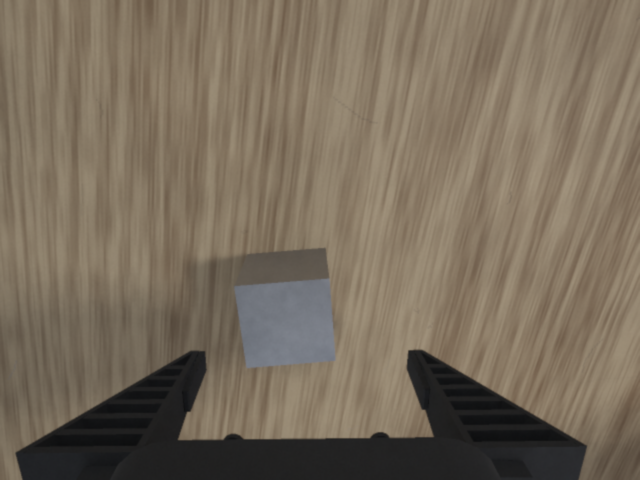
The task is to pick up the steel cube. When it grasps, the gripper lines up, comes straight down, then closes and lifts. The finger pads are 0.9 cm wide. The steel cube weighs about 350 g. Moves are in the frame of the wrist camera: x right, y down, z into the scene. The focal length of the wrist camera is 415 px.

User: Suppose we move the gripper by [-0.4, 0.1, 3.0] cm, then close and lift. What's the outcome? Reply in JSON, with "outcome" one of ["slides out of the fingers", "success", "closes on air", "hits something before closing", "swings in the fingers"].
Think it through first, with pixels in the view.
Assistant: Open fingertips: [214, 344] and [383, 343]
Their height above the table: 1.2 cm
Way in: clear.
The fingers overlap it by 2.3 cm from their tips.
They meet a corner or a slope.
That's too steep for friction to hold.
Answer: {"outcome": "slides out of the fingers"}

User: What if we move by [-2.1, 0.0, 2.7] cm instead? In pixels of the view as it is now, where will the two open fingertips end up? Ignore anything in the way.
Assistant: [175, 342] and [347, 341]

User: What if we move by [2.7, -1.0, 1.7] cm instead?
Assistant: [282, 324] and [463, 323]

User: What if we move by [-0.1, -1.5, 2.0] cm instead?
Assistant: [216, 312] and [394, 312]

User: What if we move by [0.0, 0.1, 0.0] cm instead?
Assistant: [206, 363] and [406, 361]
